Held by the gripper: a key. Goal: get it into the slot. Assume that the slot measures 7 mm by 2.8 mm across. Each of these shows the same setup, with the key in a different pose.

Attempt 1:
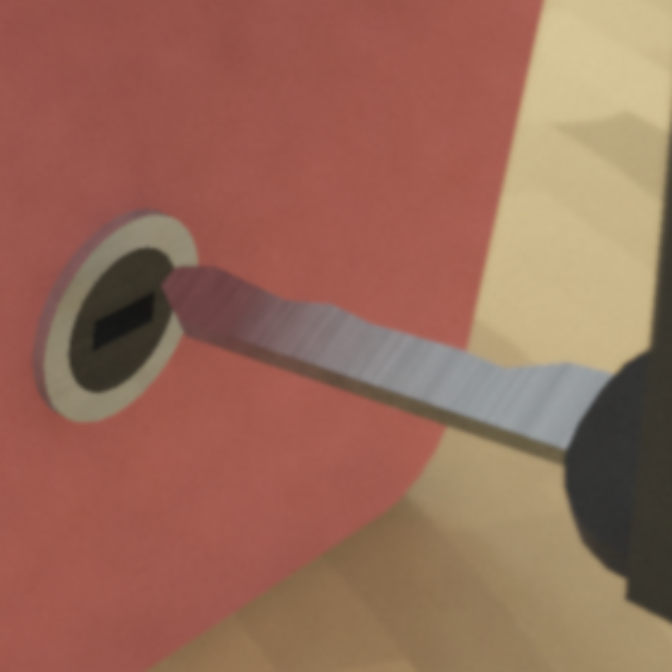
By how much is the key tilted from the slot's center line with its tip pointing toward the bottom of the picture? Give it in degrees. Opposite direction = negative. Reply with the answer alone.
7
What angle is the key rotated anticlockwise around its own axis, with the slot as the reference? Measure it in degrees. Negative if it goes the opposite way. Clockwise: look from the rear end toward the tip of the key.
28
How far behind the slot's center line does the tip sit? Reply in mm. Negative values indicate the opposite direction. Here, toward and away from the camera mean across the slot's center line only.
-2.4
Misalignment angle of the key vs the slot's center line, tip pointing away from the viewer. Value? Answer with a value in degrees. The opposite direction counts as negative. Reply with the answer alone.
2
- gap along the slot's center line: 4.0 mm

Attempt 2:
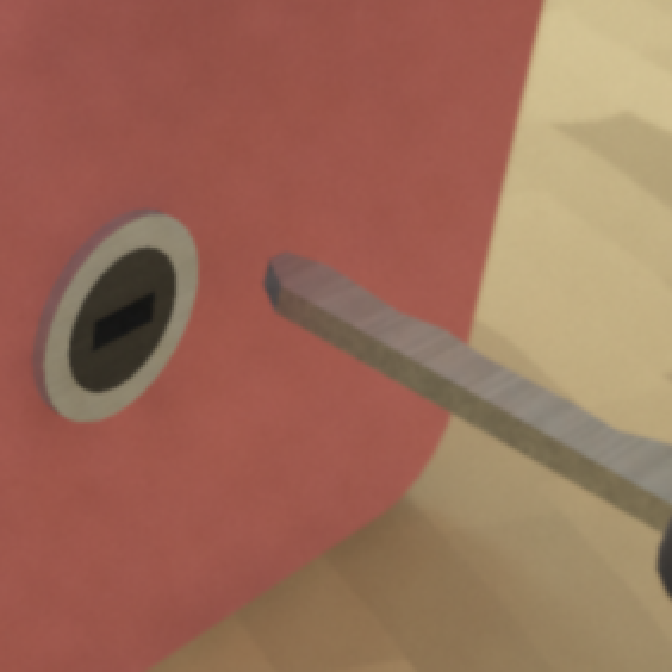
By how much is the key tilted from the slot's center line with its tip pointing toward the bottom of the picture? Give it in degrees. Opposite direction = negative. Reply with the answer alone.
-3
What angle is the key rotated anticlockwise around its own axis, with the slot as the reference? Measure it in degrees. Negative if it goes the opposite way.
-3
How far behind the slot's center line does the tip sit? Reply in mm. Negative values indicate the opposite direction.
-2.7
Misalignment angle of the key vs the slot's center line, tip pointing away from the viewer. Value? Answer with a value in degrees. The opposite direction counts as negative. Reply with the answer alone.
-1
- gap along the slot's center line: 11.3 mm

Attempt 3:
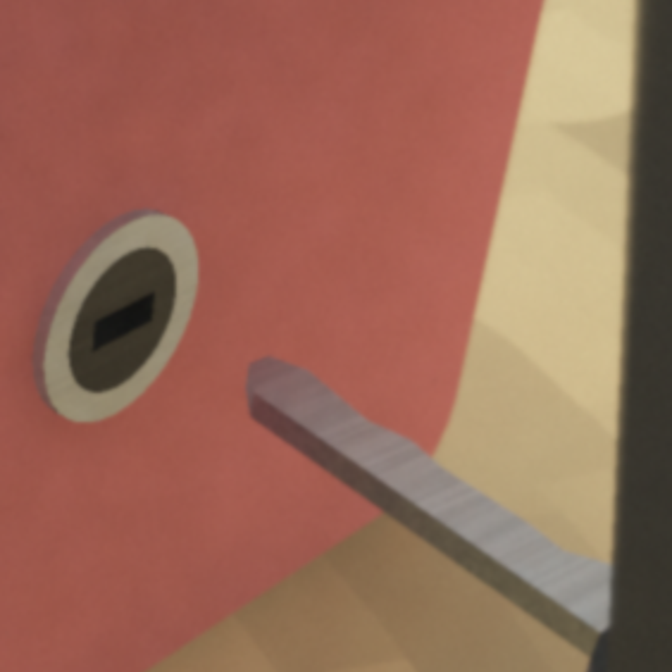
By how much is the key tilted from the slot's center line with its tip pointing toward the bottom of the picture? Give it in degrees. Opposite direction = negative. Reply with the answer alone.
-6
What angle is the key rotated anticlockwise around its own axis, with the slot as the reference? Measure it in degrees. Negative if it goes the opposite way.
0
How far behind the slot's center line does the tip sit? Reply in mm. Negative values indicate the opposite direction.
-0.9
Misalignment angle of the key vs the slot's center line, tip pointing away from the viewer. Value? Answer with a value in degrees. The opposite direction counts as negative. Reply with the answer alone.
7
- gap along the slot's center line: 13.1 mm

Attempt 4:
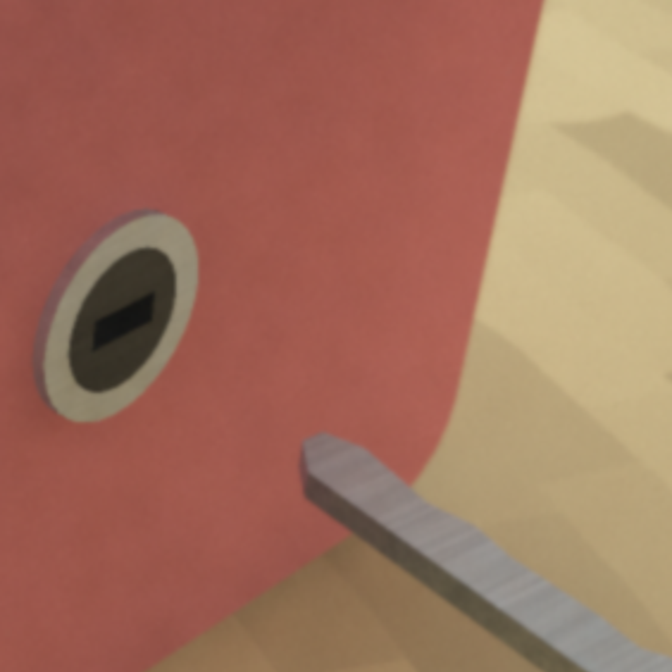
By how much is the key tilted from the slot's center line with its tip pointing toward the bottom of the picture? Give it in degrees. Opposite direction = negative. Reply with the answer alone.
-6
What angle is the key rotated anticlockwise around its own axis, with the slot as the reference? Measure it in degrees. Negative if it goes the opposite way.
0
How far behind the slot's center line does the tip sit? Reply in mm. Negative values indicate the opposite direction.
-2.3
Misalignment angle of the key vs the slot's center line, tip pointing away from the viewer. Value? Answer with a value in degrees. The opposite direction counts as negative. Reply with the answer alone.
7
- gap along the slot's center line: 20.5 mm

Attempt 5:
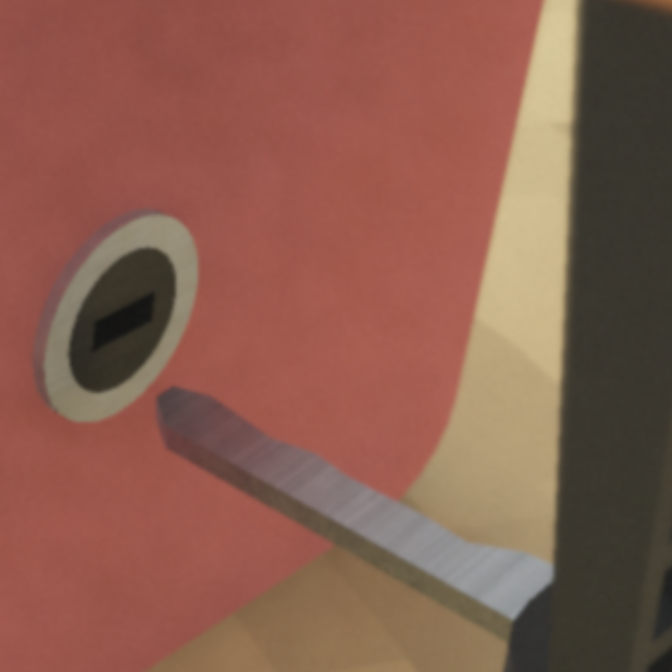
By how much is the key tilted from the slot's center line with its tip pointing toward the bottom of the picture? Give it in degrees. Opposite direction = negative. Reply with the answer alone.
0
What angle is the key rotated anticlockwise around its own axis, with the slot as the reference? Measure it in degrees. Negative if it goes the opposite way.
6
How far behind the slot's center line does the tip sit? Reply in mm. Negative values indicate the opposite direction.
4.1
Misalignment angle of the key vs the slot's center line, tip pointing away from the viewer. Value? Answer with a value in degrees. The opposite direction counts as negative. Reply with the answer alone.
0
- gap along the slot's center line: 4.4 mm
